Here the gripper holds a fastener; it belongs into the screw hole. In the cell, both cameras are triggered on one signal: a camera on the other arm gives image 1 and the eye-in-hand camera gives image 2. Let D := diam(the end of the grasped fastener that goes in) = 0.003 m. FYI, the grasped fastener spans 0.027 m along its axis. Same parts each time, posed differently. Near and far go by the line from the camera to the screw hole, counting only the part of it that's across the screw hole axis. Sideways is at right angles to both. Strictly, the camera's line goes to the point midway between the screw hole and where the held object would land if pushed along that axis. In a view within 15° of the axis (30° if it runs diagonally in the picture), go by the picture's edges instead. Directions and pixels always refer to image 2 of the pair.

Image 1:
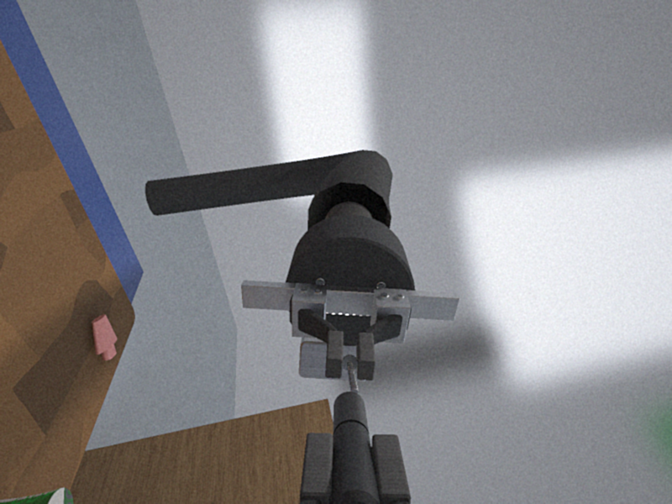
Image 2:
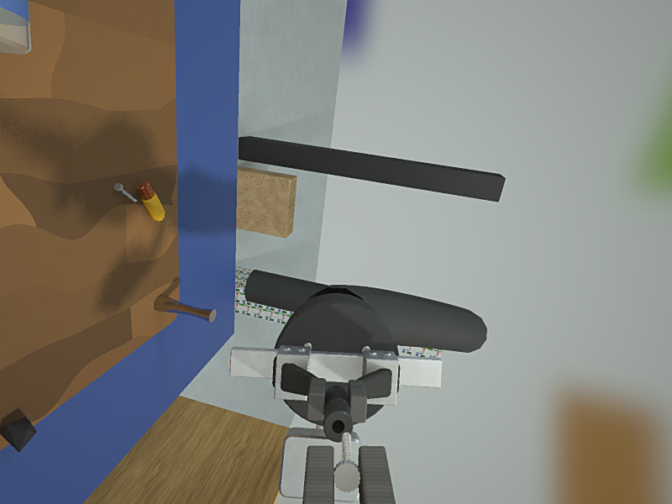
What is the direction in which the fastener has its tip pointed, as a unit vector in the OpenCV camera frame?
[0.03, 0.12, 0.99]

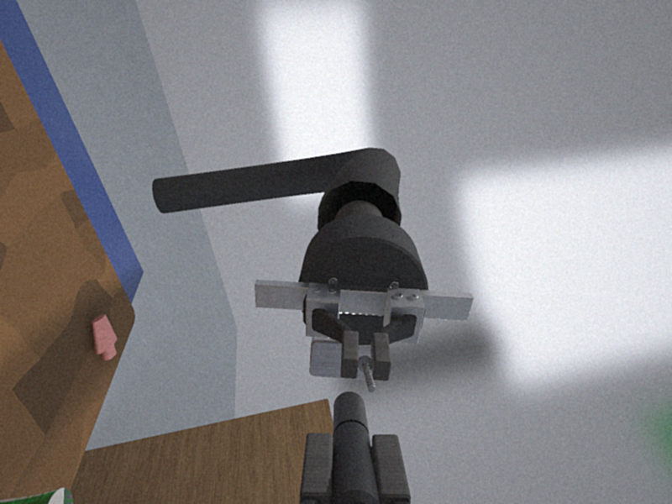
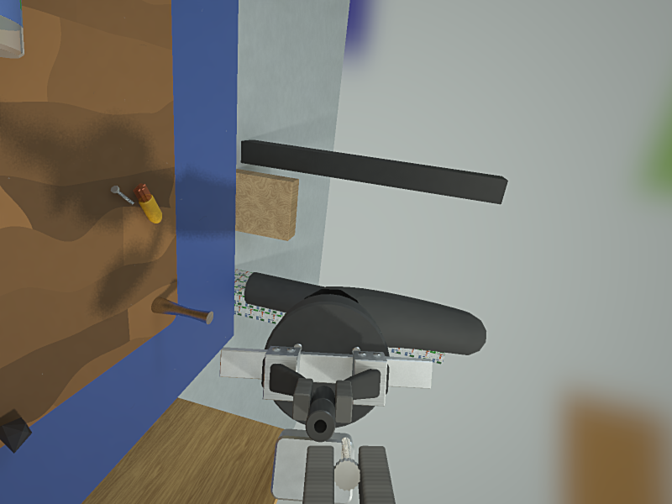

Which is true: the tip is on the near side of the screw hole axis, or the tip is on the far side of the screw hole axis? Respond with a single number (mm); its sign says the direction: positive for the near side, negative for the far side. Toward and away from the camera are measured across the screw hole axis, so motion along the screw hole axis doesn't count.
-1.8

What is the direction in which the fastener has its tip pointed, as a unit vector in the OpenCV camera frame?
[0.02, 0.20, 0.98]

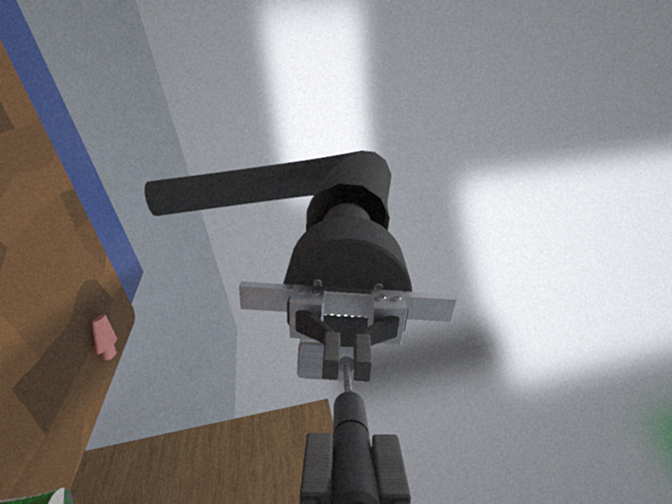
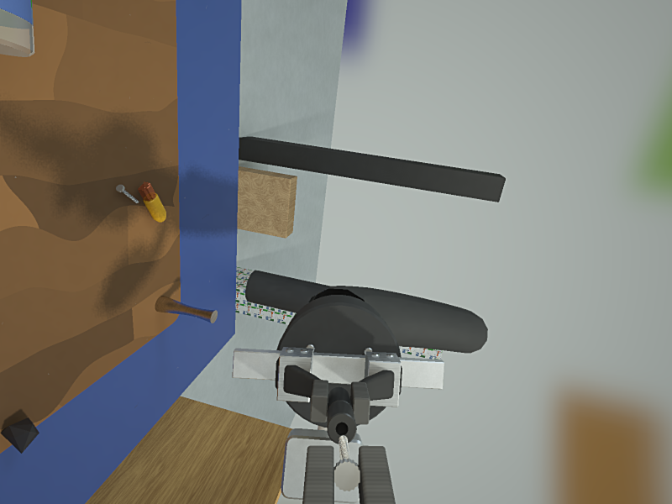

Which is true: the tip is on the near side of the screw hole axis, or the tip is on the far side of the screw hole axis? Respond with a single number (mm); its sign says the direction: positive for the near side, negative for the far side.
0.0

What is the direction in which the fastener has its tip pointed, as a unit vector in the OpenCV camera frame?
[-0.02, 0.17, 0.99]

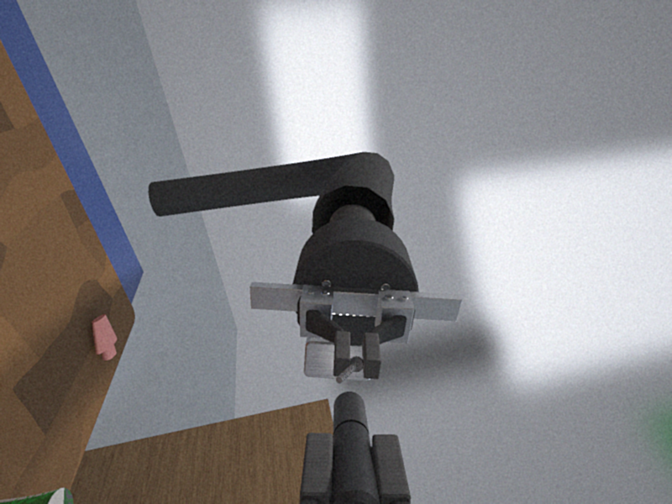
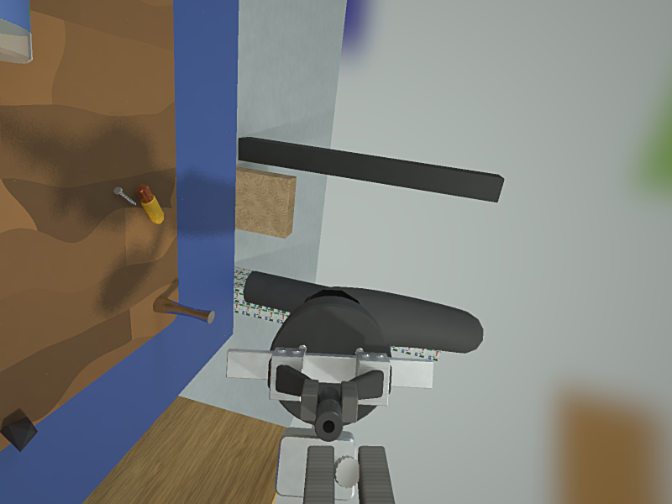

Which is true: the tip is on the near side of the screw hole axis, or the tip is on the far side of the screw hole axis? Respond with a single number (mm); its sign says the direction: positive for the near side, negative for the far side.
-1.5

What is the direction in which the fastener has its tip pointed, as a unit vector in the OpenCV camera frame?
[-0.34, 0.25, 0.91]

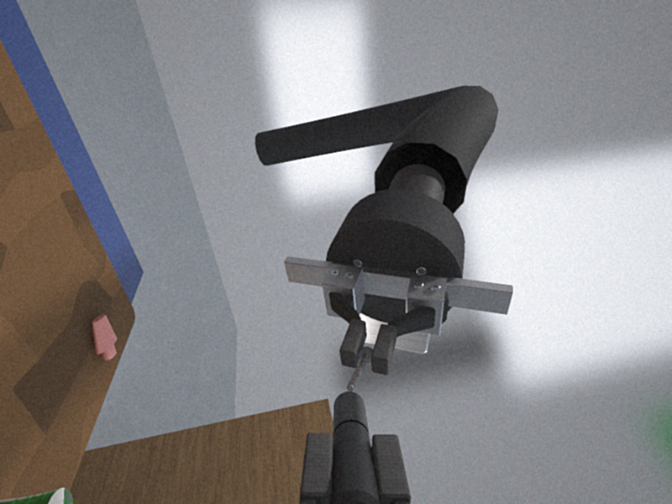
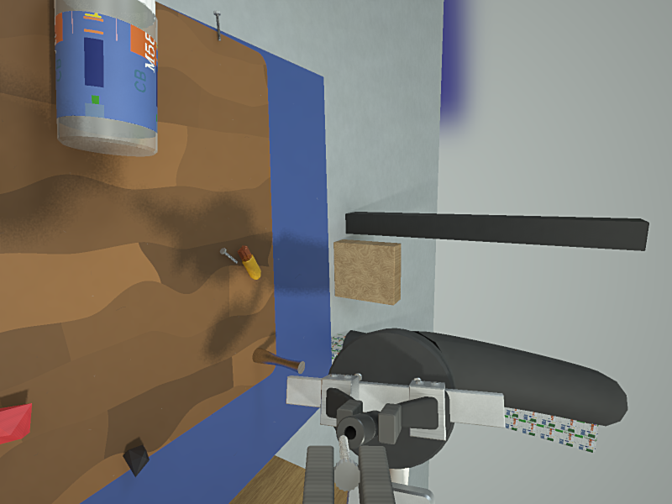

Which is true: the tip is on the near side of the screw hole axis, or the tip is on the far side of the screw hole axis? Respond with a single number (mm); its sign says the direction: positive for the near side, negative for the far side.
0.2

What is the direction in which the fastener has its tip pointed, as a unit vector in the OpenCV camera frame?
[-0.02, 0.17, 0.99]
